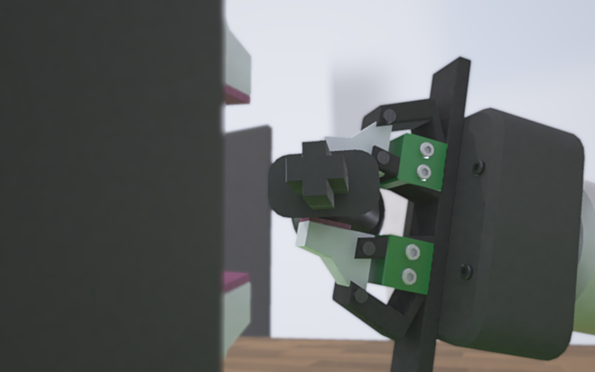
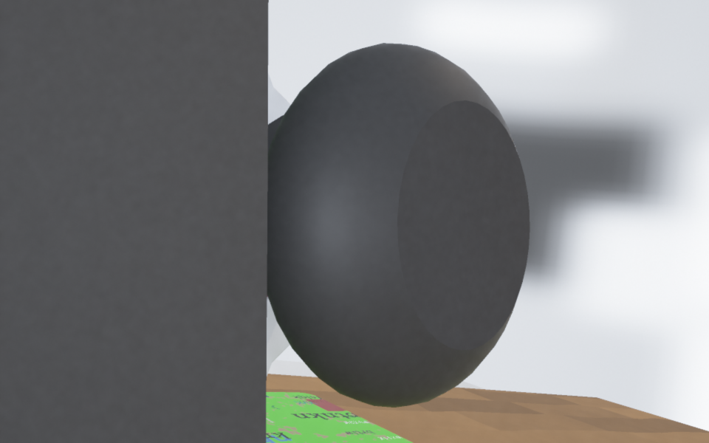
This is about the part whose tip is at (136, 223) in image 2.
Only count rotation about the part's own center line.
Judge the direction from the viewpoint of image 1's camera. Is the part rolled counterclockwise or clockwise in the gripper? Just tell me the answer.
Counterclockwise
